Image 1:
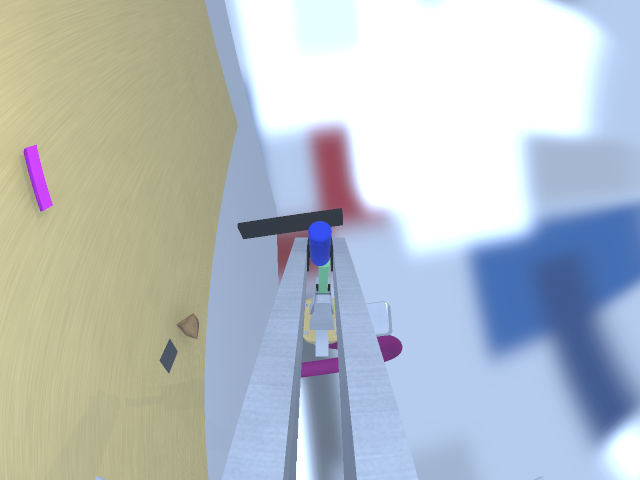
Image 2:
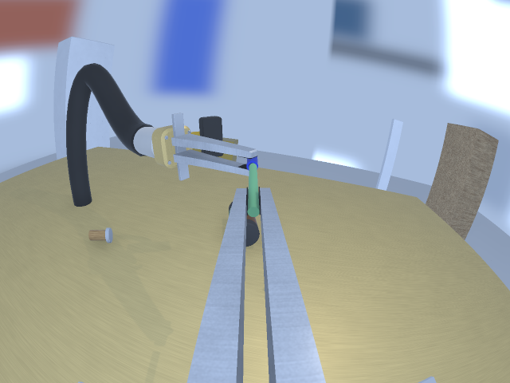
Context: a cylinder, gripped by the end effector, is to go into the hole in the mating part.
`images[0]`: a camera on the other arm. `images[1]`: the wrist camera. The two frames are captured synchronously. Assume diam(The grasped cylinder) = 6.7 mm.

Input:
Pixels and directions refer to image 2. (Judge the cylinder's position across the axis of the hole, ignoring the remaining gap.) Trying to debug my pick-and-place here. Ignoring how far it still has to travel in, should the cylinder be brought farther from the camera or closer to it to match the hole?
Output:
Farther
